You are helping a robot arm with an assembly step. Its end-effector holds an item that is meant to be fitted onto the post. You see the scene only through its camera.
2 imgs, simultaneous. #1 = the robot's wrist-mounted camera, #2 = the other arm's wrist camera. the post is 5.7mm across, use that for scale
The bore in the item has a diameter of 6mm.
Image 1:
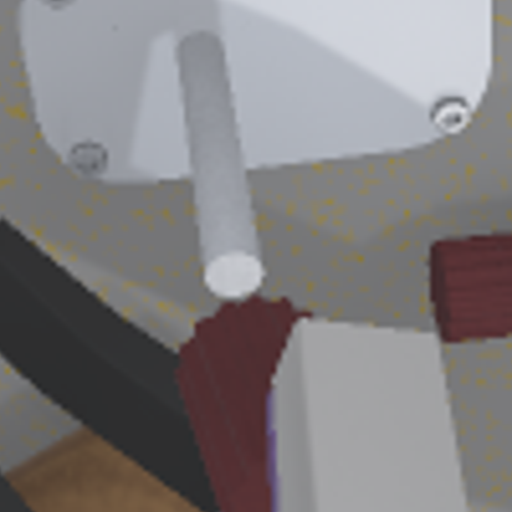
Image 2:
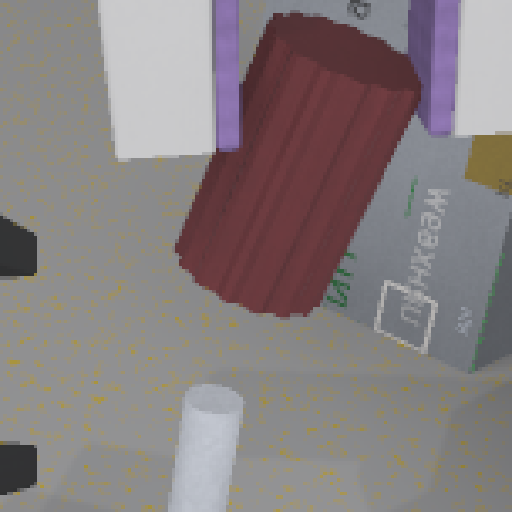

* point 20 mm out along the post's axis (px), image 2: (244, 204)
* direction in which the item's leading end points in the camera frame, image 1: [-0.24, -0.46, 0.86]
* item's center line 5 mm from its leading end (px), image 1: (264, 392)
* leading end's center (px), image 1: (252, 362)
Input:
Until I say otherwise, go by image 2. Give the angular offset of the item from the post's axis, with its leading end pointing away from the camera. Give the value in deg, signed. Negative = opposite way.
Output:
2
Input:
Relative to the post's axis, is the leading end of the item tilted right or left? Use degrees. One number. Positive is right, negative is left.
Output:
-14
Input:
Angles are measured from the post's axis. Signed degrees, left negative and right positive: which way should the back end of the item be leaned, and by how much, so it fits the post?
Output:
-14°
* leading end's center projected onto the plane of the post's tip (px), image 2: (227, 400)
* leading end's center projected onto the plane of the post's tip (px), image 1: (237, 266)
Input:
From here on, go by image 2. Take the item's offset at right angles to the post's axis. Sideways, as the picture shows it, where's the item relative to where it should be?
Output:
Too far right
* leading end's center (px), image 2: (247, 273)
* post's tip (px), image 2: (214, 399)
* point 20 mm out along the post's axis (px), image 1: (257, 425)
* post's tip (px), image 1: (234, 275)
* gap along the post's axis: 13.4 mm
